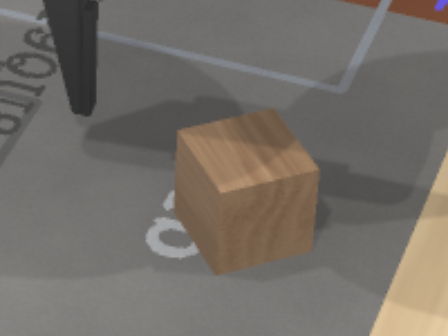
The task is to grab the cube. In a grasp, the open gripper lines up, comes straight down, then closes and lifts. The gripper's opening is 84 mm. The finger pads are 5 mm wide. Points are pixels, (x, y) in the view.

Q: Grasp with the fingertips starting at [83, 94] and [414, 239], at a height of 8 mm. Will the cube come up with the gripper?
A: No.
